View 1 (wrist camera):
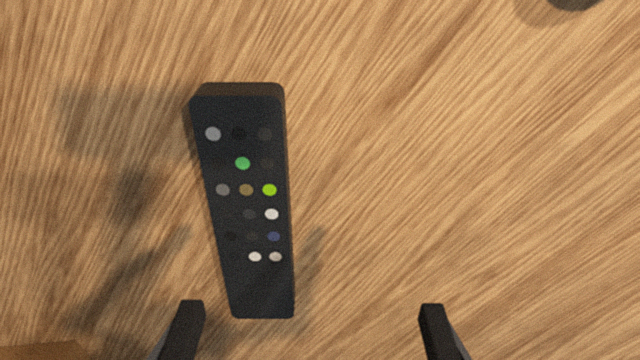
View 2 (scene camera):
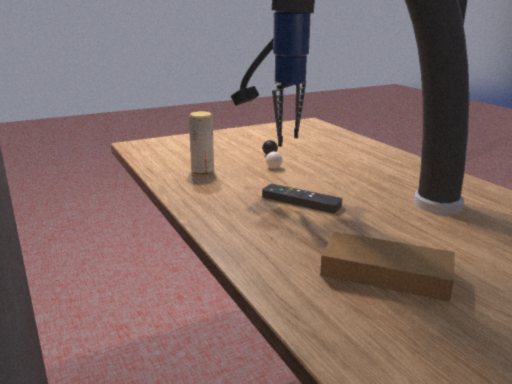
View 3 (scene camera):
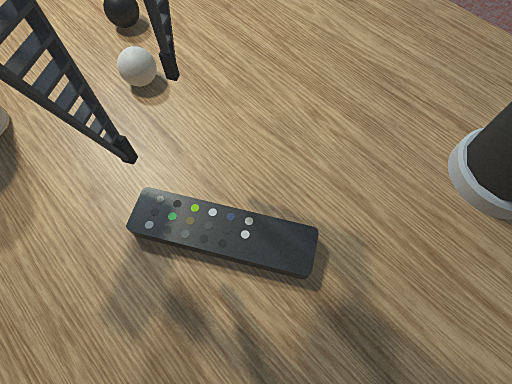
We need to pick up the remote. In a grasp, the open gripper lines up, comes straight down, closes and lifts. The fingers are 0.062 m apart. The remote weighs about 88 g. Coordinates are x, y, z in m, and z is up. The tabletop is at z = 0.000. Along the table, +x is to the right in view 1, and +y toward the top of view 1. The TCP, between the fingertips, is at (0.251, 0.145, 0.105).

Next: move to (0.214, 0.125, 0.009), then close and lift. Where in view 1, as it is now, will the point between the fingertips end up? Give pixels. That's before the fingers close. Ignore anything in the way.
(247, 179)

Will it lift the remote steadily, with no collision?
Yes
